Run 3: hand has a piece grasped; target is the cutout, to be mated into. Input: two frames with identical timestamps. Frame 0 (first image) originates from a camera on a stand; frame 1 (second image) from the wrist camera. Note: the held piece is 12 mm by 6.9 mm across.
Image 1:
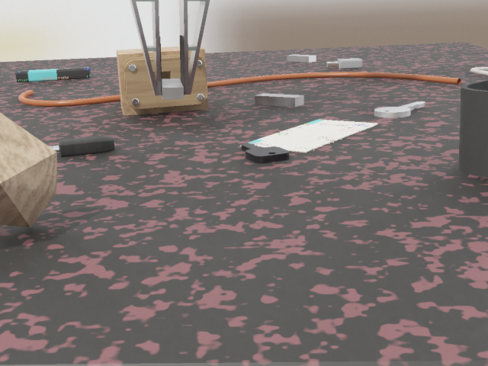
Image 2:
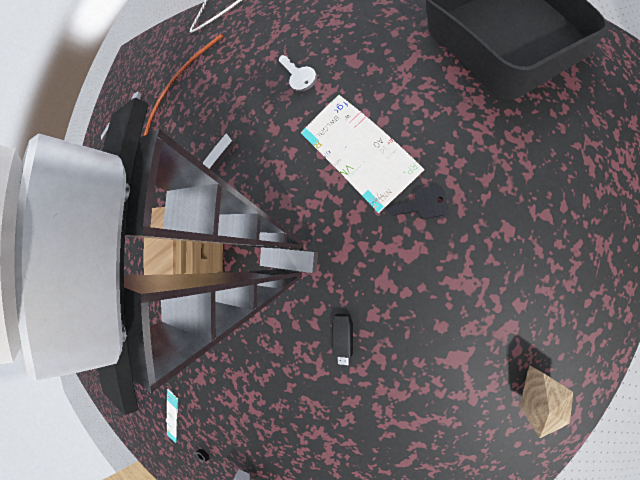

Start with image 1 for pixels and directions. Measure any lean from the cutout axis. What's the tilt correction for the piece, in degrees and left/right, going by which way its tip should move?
3° left

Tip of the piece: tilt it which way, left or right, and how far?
3° to the left

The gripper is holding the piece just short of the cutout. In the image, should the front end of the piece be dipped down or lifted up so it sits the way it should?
down
